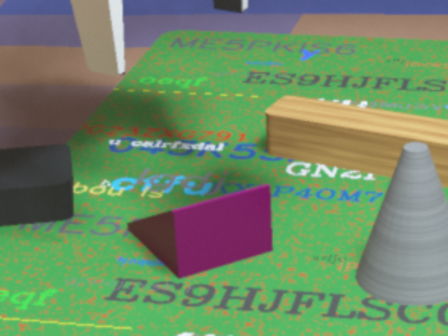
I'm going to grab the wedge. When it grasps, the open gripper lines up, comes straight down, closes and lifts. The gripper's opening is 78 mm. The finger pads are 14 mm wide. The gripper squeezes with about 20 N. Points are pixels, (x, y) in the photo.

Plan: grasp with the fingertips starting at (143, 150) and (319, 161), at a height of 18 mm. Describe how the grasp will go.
The fingers miss it, and close on air.
